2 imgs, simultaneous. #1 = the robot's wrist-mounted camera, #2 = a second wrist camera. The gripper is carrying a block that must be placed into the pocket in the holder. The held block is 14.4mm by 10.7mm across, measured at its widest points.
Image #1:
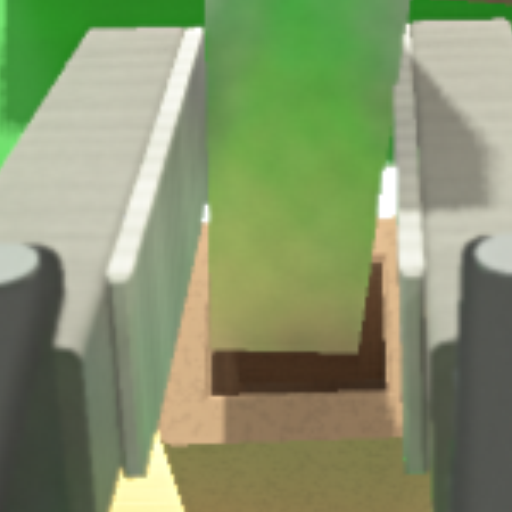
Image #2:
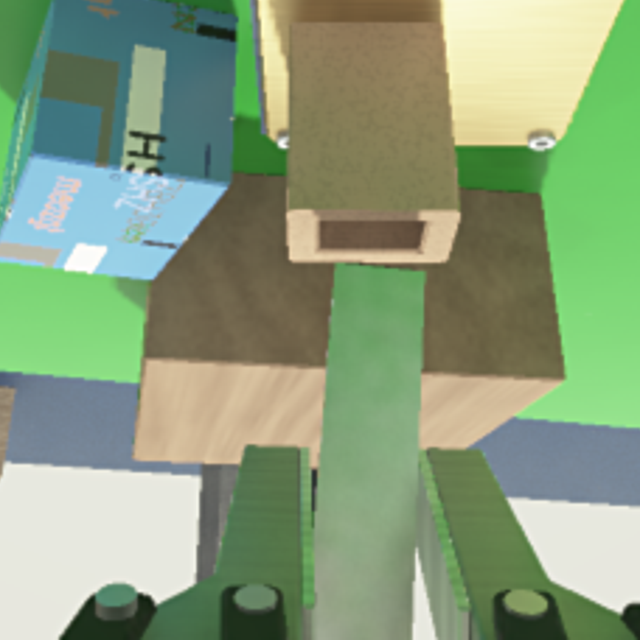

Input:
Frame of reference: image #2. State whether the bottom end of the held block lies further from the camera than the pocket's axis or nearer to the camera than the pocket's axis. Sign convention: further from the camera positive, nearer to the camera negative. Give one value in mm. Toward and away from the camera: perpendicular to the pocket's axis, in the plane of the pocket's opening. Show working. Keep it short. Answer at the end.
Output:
Image #2: tip at (377, 274), pocket at (370, 237)
Image #1: tip at (285, 302), pocket at (298, 324)
Let g be the gap along the axis, d the offset away from image #2's camera, and s the offset to the right in image #2
s ≈ 1.0 mm
In image #2 it looks 6.0 mm out along the axis: 0.94 g + 0.35 d = 6.0
In image #1 it looks 2.3 mm out along the axis: 0.43 g + 0.9 d + 0.06 s = 2.3
Solving: g = 6.6 mm, d = -0.7 mm
Final answer: -0.7

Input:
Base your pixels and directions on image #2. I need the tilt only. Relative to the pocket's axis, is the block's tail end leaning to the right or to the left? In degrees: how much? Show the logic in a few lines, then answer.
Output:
Tip at (377, 274)
30 mm back along its center line: (366, 471)
If it were straight, that would be at (385, 472)
The difference has a component of 19.3 px to the left
At about 6.7 px/mm, that's 19.3 / 6.7 = 2.9 mm
Its tail end leans asin(2.9 / 30) = 6° that way, so its tip points to the right
Final answer: Left, 6°

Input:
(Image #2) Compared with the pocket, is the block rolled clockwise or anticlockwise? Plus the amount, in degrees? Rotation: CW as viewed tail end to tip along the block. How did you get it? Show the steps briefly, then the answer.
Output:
Across its tip, its midline runs from (337, 270) to (418, 279)
Matched to the pocket, that would run from (337, 270) to (418, 278)
So it's rolled about 1° clockwise
Final answer: Clockwise, 1°

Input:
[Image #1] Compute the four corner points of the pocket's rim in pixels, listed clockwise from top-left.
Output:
(214, 265), (381, 259), (386, 387), (210, 393)

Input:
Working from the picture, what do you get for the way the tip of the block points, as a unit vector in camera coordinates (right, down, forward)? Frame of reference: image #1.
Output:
[-0.06, 0.65, 0.75]

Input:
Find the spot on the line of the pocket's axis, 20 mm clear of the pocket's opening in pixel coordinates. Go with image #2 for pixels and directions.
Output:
(375, 358)

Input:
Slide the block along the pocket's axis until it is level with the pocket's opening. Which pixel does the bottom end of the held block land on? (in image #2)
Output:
(376, 235)

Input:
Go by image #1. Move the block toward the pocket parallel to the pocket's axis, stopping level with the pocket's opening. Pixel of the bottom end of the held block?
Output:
(289, 332)

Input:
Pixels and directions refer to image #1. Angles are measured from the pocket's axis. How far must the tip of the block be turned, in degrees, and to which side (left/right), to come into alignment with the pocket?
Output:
5 degrees, right
